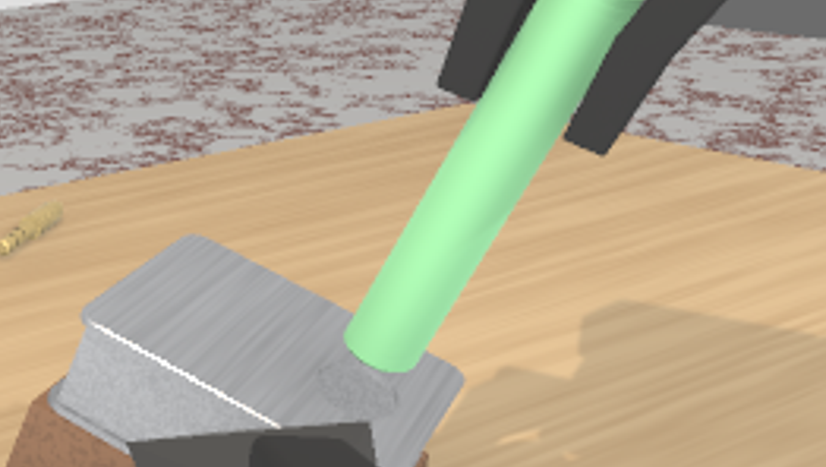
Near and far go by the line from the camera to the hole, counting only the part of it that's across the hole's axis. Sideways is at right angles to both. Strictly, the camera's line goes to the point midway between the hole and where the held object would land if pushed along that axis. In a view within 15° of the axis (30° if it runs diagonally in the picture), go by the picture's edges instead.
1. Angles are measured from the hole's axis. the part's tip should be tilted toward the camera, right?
no
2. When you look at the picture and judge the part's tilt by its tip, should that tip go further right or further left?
The tip should go further right.
